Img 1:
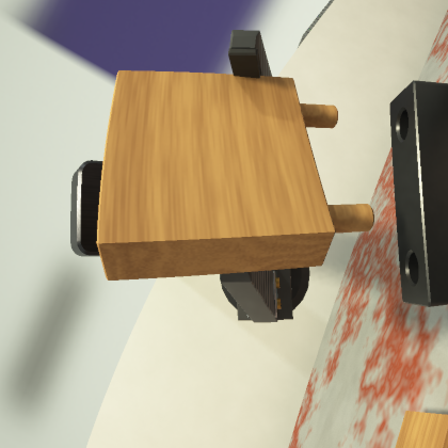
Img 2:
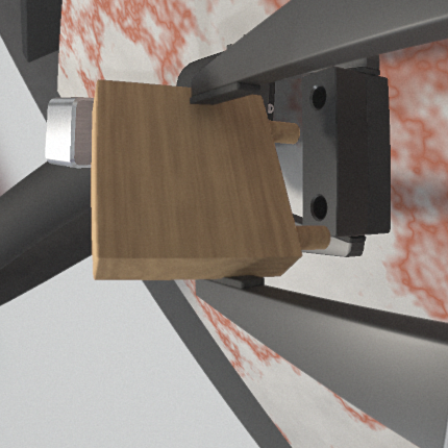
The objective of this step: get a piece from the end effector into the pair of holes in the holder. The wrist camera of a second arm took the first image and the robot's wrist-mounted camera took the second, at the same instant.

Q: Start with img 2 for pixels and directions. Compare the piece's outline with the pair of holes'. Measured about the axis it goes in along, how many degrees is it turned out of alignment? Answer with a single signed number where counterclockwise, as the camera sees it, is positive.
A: +32 degrees
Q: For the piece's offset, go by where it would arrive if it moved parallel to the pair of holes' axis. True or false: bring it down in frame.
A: False
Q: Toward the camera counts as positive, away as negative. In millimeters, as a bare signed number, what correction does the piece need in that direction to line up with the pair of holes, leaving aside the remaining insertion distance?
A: -10
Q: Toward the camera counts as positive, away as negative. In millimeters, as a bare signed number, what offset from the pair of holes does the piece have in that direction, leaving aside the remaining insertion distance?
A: 10
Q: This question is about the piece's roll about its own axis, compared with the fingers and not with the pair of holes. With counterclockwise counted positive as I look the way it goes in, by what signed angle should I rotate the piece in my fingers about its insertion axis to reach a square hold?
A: -32°
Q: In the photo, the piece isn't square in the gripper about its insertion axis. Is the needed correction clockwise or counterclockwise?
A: Clockwise
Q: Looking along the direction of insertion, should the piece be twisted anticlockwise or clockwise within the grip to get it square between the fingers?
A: clockwise
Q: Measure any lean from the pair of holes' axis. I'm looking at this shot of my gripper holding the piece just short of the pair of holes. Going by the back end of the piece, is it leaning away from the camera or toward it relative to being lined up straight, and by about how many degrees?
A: Away from the camera, 8°
